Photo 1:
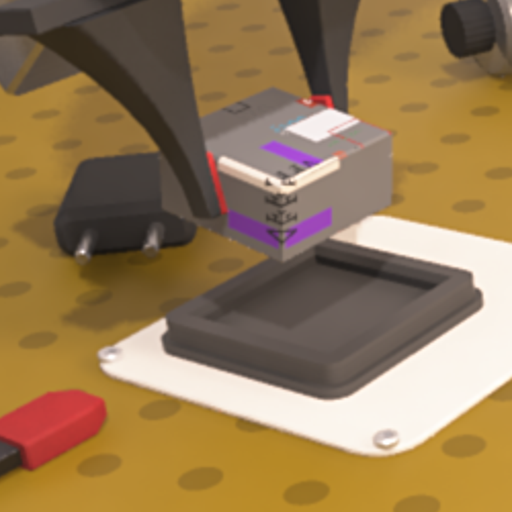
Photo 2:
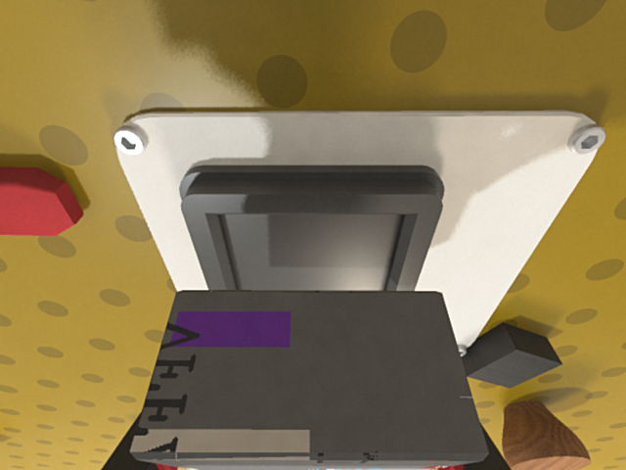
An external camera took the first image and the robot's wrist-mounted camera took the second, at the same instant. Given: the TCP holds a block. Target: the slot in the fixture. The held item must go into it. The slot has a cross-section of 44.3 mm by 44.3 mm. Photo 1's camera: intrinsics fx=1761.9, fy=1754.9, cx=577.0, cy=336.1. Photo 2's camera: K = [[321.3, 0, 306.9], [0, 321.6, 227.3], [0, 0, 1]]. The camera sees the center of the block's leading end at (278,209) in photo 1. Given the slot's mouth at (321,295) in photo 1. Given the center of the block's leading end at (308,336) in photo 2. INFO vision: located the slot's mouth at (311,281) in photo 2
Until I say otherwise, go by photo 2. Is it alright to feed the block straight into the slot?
Not yet. Swing the block's tail end 9° towards the camera, pivoting on its leading end. Move the block 10 mm away from the camera. Then slide it straight in.
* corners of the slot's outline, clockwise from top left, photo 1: (198,312), (314,248), (441,278), (328,348)
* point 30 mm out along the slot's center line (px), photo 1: (305,187)
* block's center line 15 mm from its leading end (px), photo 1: (277,156)
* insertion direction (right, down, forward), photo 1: [0.07, 0.89, 0.45]
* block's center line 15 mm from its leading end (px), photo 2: (308,422)
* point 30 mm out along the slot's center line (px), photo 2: (310,395)
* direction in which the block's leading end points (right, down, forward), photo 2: [0.00, -0.77, 0.63]
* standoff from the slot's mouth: 23 mm
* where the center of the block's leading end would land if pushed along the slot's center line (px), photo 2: (309,255)
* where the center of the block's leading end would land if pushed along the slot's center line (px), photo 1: (290,288)
